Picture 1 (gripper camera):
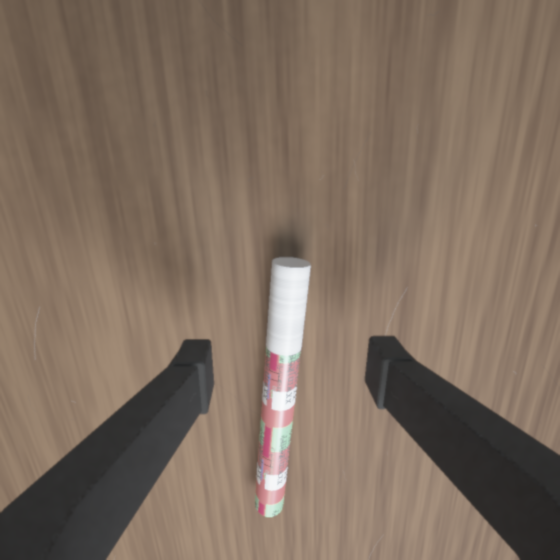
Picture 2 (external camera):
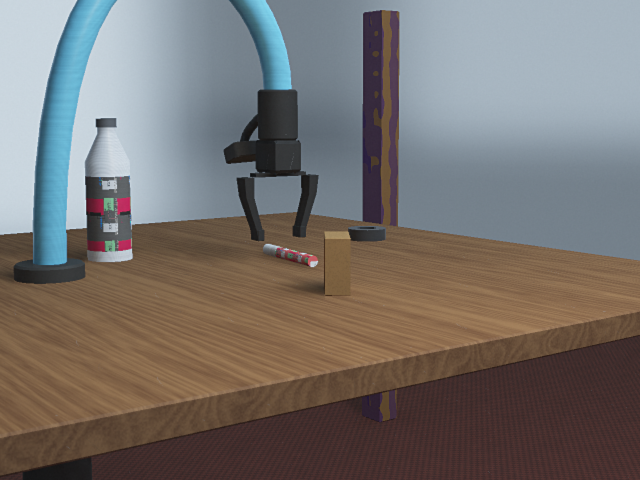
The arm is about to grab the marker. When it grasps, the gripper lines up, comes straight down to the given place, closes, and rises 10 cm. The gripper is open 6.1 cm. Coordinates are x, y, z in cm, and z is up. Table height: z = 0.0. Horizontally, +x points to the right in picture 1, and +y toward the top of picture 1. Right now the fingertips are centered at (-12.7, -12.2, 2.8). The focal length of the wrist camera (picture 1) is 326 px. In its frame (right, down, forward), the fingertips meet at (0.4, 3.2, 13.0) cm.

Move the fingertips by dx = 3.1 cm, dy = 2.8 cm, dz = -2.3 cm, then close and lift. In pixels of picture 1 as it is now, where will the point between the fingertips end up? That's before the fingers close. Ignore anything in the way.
(357, 274)

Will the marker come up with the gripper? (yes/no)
no
